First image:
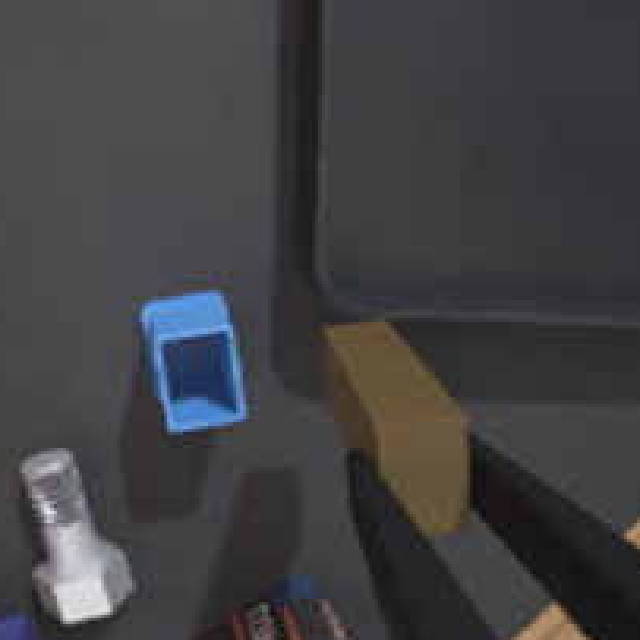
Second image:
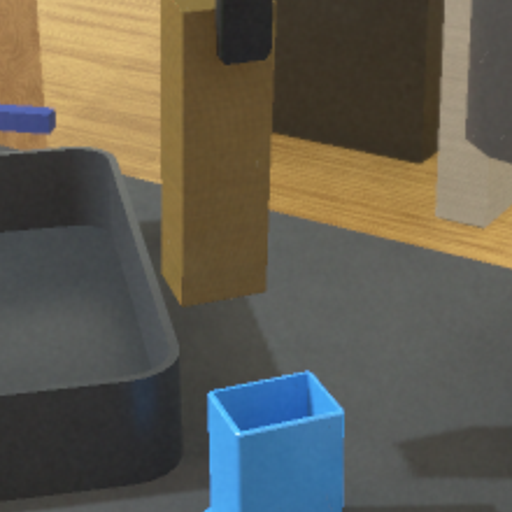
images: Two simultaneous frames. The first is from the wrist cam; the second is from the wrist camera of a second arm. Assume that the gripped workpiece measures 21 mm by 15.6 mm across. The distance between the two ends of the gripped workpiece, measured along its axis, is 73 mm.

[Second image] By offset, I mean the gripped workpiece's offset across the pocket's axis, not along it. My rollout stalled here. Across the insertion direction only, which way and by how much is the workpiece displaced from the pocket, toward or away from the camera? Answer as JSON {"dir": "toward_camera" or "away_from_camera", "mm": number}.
{"dir": "away_from_camera", "mm": 36}

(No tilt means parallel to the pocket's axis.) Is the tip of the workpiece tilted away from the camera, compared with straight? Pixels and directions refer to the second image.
Yes

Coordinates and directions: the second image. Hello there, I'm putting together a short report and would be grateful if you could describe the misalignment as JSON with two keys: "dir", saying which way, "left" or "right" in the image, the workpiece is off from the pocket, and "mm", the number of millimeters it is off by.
{"dir": "left", "mm": 14}

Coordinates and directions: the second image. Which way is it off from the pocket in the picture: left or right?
Left

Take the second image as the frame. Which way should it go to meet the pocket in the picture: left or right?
Right

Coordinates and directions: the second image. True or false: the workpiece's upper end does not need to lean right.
true

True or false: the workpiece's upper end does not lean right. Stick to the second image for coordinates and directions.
false

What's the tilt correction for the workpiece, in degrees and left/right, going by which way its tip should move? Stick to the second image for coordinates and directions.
2° right
